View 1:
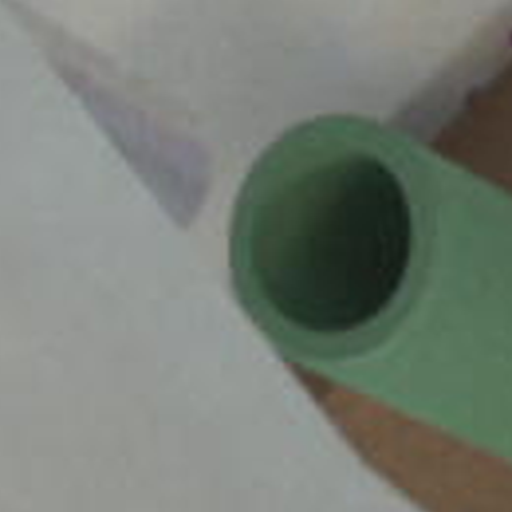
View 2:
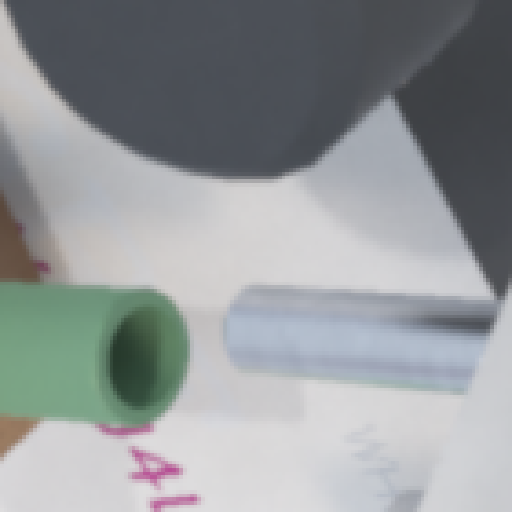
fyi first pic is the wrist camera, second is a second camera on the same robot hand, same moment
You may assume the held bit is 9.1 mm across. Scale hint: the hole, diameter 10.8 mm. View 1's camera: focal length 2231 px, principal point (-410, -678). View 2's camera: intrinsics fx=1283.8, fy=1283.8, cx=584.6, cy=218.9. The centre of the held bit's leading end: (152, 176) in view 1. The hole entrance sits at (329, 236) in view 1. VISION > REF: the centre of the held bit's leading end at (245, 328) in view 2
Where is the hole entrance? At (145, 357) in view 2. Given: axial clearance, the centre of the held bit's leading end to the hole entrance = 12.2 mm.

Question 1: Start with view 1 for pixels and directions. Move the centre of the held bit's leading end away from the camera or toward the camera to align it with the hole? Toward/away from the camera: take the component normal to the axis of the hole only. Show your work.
View 1: leading end at (152, 176), hole at (329, 236)
View 2: leading end at (245, 328), hole at (145, 357)
Let g be the gap along the axis, d the offset away from view 1's camera, and s the offset downward in view 1
s ≈ 1.6 mm
In view 1 it looks 9.7 mm out along the axis: 0.58 g + 0.81 d - 0.01 s = 9.7
In view 2 it looks -3.6 mm across the axis (down is positive): -0.9 d - 0.44 s = -3.6
Solving: g = 12.3 mm, d = 3.2 mm
So: Toward

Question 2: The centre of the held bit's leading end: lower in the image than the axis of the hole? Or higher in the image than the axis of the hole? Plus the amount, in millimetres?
1.6 mm lower

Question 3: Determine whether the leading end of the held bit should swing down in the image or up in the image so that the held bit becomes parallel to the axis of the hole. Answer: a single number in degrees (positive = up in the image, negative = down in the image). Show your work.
Leading end at (152, 176)
10 mm back along its center line: (45, 114)
If it were straight, that would be at (42, 120)
The difference has a component of 7.3 px up in the image
At about 18.58 px/mm, that's 7.3 / 18.58 = 0.4 mm
Its back end leans asin(0.4 / 10) = 2° that way, so its leading end points down in the image
So: 2

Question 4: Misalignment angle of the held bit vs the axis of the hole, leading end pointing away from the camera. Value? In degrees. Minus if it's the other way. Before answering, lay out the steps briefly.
If it were straight, the held bit would be seen about 39° from end-on
It's seen about 39° from end-on
Its back end leans 39 - 39 = 0°
So: 0
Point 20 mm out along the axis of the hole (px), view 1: (120, 128)
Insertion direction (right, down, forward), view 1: [0.73, 0.49, 0.48]
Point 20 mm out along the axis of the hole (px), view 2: (305, 368)
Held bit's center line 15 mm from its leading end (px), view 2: (374, 338)
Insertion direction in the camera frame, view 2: [-0.92, -0.01, 0.39]
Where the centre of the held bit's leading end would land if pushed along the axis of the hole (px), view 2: (149, 322)
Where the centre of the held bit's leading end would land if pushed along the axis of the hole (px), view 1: (276, 239)
